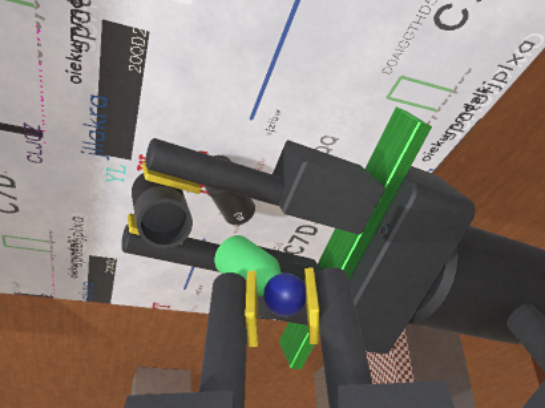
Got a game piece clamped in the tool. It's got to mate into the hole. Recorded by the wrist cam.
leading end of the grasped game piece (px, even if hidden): (232, 254)
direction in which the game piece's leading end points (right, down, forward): [-0.59, -0.46, 0.67]
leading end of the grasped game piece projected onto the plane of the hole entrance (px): (218, 222)

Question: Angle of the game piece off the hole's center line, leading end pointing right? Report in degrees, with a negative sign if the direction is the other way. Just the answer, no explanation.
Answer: -19

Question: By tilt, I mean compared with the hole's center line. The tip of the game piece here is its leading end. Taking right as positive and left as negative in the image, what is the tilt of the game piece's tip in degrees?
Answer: -19°

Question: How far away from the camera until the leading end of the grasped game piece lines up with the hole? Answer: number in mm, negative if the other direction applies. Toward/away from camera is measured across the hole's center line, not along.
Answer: -5.3
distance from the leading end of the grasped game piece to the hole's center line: 16.9 mm
